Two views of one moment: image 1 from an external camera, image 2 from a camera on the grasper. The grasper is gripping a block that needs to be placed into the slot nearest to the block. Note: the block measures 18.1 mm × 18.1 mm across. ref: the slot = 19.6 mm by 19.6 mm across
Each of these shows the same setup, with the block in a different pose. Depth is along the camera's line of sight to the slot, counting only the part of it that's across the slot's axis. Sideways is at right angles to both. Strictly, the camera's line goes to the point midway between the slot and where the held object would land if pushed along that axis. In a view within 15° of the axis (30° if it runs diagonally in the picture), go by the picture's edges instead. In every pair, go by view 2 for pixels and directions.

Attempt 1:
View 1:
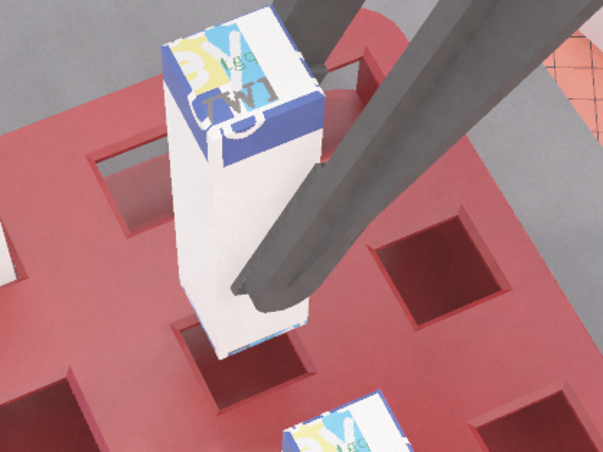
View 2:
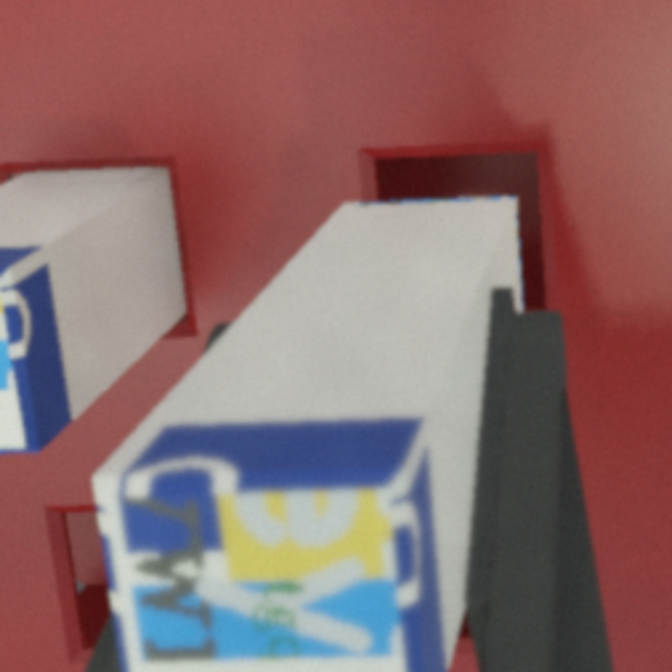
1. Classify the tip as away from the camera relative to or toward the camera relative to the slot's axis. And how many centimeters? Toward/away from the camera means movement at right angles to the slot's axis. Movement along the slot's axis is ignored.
0.00 cm
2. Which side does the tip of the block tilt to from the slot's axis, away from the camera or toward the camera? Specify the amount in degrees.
0°
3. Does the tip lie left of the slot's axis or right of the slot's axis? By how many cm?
0.00 cm
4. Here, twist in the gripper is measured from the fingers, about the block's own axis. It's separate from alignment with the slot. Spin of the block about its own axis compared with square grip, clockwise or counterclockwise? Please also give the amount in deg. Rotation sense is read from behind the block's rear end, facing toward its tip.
0°

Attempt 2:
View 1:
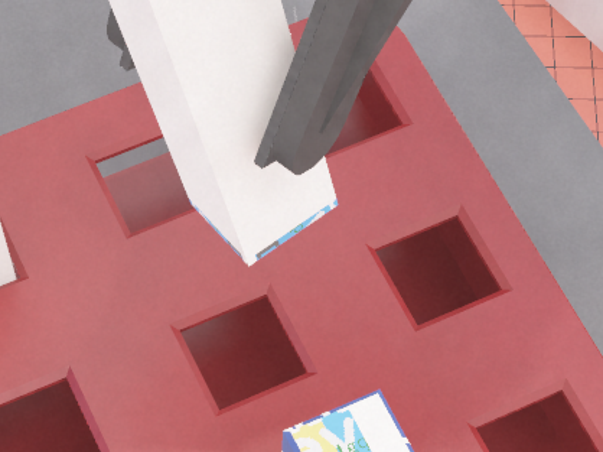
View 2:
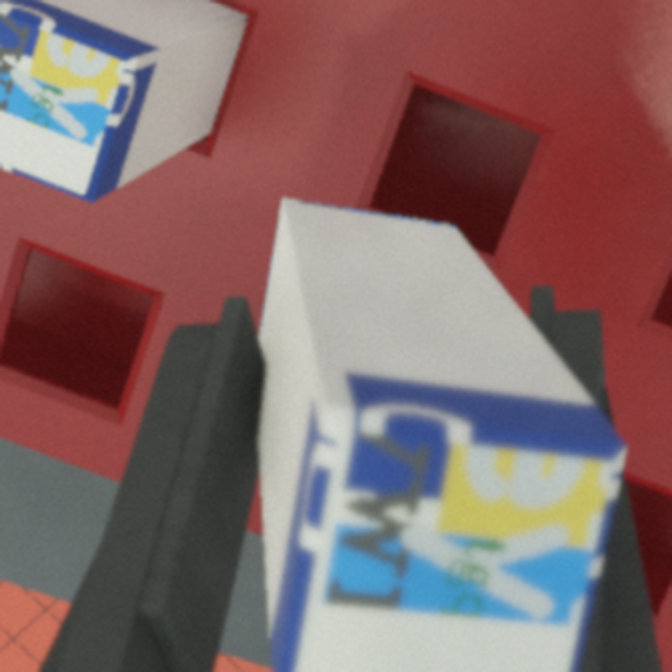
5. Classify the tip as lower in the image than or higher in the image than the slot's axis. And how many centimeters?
lower, 0.17 cm
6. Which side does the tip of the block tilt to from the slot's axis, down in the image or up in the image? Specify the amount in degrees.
down, 3°
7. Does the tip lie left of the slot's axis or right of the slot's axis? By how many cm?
left, 0.34 cm
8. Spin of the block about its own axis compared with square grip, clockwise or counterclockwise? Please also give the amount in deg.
clockwise, 15°

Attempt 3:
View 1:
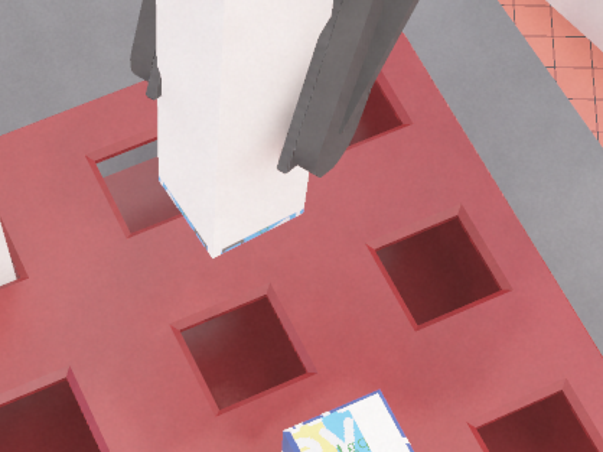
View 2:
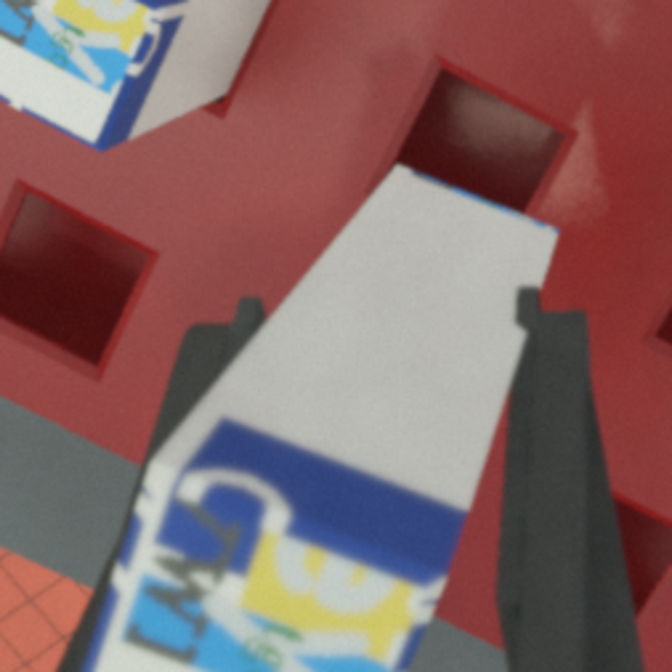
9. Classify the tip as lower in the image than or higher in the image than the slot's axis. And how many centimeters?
lower, 0.23 cm
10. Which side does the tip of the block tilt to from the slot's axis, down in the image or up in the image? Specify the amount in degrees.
up, 3°
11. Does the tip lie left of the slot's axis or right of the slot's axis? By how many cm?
right, 0.43 cm
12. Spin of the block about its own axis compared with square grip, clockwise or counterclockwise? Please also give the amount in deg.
clockwise, 25°

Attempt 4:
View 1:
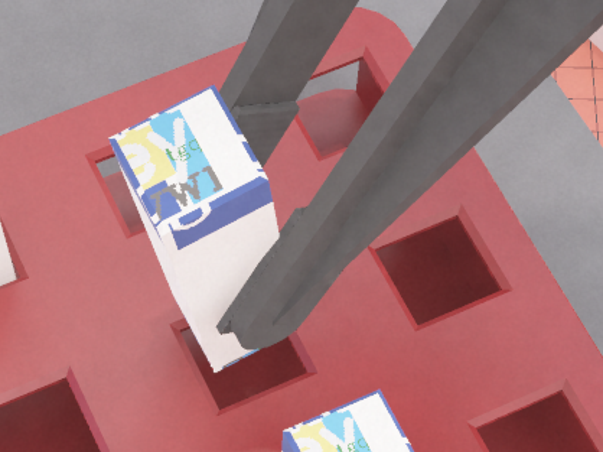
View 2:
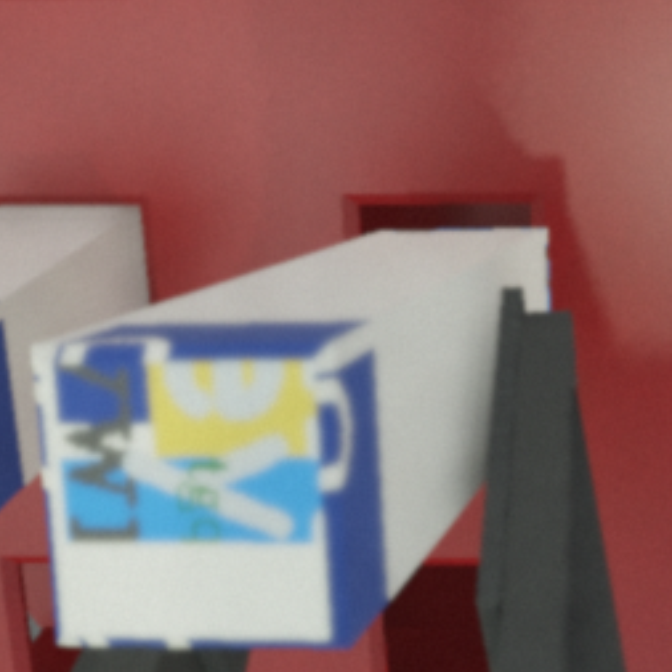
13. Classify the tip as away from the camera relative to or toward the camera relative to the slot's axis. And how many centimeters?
toward, 0.15 cm
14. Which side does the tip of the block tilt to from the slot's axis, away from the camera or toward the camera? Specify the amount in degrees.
away, 5°
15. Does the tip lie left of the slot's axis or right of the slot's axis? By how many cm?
right, 0.32 cm
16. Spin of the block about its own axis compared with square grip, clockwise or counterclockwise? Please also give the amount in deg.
0°

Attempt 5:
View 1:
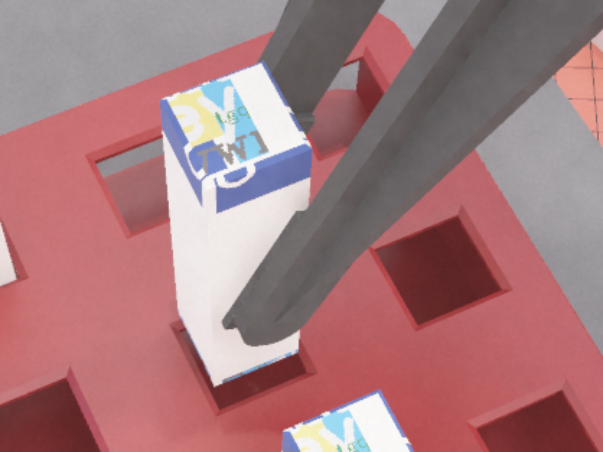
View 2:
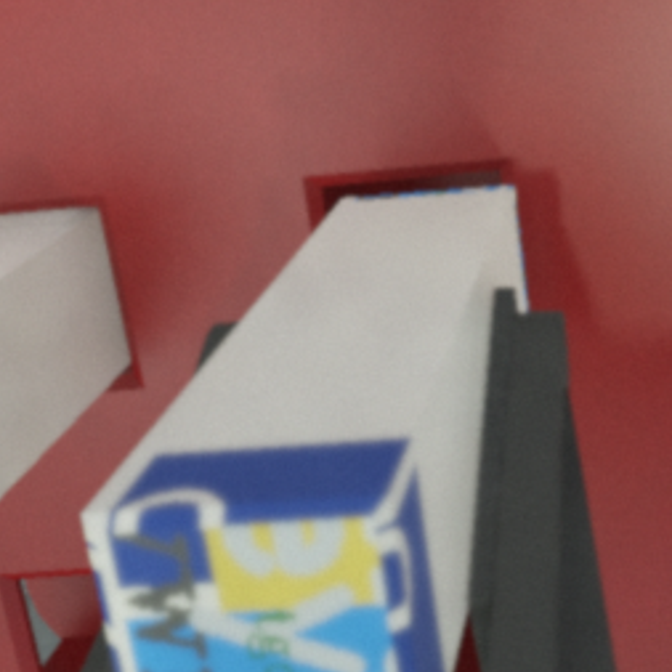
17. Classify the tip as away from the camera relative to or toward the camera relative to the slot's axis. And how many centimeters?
toward, 0.14 cm
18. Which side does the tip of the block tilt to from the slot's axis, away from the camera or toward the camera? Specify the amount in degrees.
0°
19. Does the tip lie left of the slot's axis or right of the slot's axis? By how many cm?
right, 0.20 cm
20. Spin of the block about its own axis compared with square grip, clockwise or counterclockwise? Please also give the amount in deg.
counterclockwise, 2°
